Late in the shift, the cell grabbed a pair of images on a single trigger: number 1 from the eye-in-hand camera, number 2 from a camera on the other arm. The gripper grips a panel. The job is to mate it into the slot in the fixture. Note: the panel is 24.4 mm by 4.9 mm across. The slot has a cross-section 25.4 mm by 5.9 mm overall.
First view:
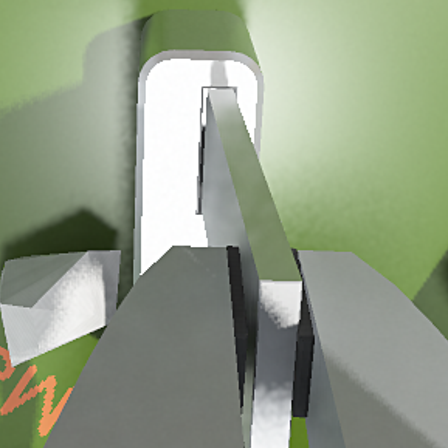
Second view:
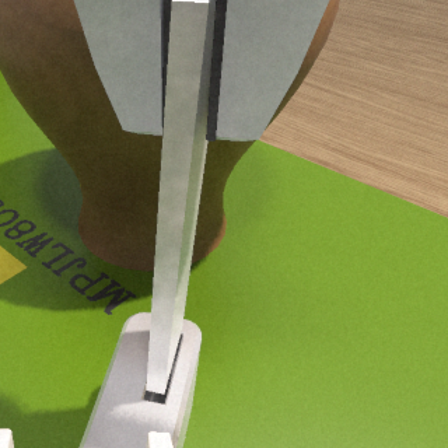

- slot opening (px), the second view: x=164, y=364
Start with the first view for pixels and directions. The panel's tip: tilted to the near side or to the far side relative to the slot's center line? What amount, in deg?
far side, 1°
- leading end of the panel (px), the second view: x=164, y=358
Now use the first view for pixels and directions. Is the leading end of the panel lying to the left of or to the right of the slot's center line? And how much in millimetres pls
right, 0.2 mm
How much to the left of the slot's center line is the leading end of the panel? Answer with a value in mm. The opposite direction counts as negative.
-0.2
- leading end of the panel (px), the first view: x=216, y=150
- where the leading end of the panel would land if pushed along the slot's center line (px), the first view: x=216, y=147
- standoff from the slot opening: 1.5 mm
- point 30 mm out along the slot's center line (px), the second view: x=168, y=288
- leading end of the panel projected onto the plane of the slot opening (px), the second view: x=164, y=361
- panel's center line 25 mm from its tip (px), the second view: x=171, y=294
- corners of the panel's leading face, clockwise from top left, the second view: x=165, y=325, x=181, y=329, x=164, y=394, x=146, y=390
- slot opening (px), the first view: x=216, y=152
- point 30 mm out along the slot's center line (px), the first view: x=224, y=209
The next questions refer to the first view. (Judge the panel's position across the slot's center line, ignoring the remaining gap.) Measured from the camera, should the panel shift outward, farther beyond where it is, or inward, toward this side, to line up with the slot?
Outward
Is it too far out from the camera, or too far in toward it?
Too far in toward the camera, 1.0 mm.
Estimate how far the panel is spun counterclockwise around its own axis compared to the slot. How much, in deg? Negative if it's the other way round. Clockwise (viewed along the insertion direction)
0
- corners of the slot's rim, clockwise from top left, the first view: x=203, y=88, x=235, y=89, x=228, y=214, x=198, y=213
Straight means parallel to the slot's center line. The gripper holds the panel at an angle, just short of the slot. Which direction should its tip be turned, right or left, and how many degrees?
Right, 2 degrees
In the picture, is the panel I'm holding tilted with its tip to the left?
Yes
